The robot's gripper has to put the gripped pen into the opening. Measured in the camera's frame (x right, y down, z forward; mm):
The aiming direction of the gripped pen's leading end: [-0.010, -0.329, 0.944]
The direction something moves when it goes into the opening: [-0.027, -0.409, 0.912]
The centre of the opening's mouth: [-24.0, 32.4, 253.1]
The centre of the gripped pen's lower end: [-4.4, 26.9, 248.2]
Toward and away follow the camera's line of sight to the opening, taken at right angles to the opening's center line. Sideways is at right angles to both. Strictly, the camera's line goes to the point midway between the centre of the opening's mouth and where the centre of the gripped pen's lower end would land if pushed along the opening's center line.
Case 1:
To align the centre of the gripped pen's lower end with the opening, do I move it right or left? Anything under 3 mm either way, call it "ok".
Left

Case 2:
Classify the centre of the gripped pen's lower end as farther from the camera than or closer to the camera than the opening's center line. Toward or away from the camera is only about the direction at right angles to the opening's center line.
Closer

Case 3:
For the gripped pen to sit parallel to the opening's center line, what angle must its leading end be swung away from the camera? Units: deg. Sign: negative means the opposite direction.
-4.9

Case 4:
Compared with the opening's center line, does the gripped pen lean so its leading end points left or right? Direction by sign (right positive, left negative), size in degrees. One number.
1.3
